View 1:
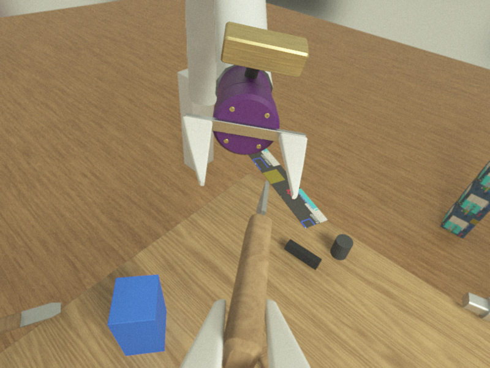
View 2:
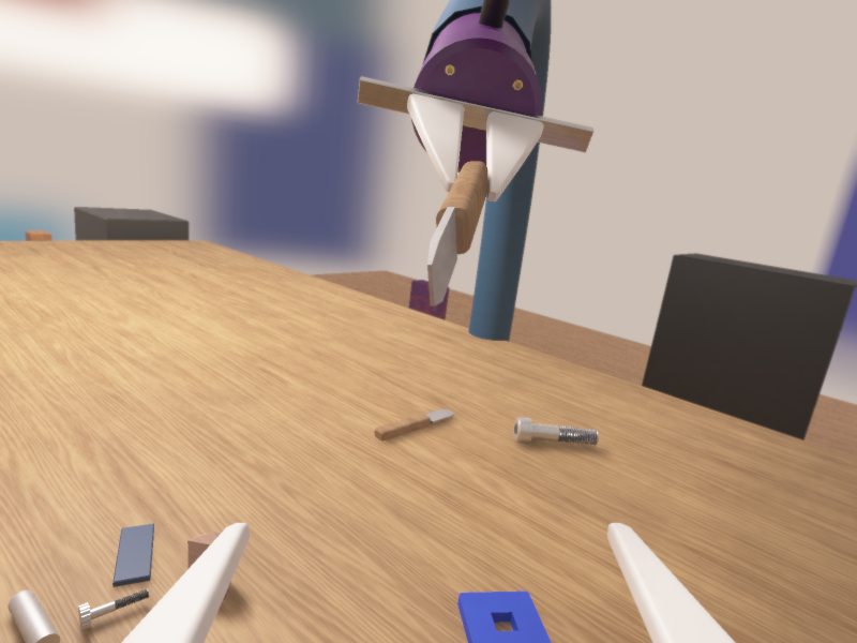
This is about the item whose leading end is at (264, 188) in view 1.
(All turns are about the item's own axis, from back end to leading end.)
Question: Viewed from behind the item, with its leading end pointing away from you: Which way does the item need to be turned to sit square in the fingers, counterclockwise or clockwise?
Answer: counterclockwise
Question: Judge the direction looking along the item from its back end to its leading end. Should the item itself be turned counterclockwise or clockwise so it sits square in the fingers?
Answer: counterclockwise
